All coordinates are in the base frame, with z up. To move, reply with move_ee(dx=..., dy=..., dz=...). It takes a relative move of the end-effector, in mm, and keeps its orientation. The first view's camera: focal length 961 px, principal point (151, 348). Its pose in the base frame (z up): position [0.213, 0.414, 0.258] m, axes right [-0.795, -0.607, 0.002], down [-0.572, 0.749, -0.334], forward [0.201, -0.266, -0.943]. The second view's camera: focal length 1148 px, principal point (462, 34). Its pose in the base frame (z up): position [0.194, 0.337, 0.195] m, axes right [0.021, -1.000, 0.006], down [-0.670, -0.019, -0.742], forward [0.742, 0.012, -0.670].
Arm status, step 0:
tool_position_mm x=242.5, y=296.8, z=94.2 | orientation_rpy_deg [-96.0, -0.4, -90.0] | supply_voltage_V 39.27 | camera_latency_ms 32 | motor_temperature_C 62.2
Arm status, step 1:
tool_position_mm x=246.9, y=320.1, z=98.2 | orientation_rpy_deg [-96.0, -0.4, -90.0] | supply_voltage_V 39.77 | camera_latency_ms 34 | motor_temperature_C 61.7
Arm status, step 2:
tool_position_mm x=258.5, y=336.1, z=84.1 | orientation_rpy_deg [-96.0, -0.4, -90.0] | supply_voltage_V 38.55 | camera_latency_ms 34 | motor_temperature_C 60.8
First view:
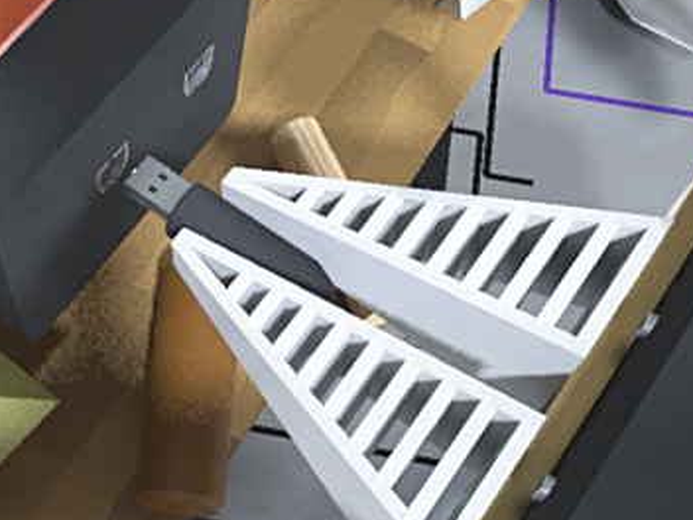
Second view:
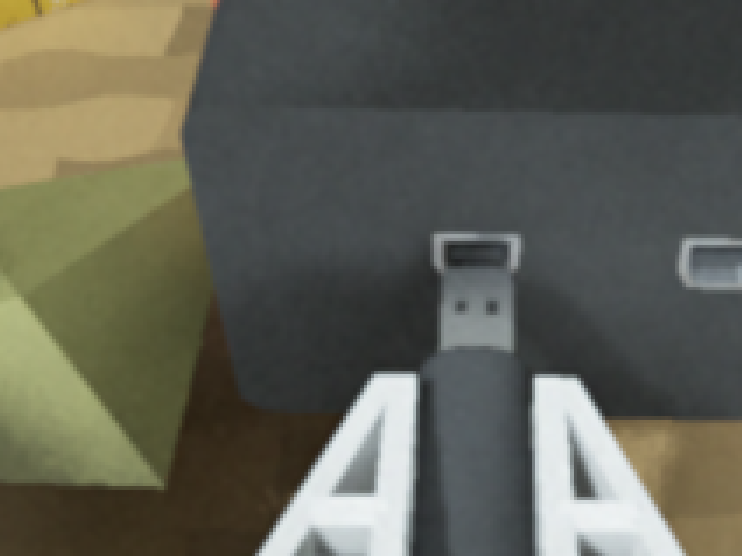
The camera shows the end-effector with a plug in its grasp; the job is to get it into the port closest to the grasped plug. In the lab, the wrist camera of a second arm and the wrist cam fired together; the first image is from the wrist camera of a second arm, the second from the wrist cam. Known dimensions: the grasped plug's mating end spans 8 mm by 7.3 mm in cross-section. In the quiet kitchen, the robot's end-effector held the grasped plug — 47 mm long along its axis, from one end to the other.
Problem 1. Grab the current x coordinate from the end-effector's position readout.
258.5
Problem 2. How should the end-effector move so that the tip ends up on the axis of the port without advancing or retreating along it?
move_ee(dx=0.0, dy=0.1, dz=-3.4)
